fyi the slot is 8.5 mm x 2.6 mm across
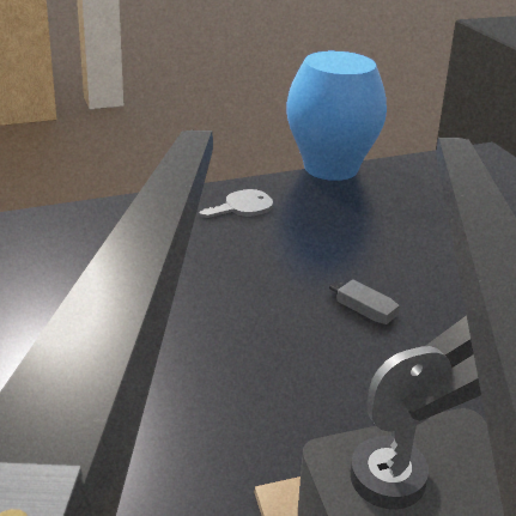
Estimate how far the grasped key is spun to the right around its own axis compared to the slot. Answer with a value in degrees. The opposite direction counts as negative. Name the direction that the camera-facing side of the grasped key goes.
7

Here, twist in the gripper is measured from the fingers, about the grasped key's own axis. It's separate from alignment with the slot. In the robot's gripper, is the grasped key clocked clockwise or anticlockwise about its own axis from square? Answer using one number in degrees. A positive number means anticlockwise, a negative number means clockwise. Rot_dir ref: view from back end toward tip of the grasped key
10

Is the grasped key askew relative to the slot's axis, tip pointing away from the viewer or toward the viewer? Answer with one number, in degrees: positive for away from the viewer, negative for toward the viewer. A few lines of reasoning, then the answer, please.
If it were straight, the grasped key would be seen about 43° from end-on
It's seen about 47° from end-on
Its back end leans 47 - 43 = 4° away from the viewer, so its tip points toward the viewer
Answer: -4

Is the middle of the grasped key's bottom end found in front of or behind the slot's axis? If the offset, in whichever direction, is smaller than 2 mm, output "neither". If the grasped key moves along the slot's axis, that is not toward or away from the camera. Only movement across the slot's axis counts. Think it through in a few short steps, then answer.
Tip at (395, 474), slot at (390, 464)
Gap along the axis ≈ 1.9 mm
Pushed straight in, it lands at (394, 478)
Its miss has a component of 12.4 px toward the viewer
Scale that way ≈ 2.45 px/mm
Offset = 12.4 / 2.45 = 5.1 mm
Answer: In front
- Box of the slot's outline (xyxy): [376, 459, 403, 470]
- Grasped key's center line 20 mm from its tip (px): (403, 423)
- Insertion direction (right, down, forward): [-0.07, 0.89, 0.45]
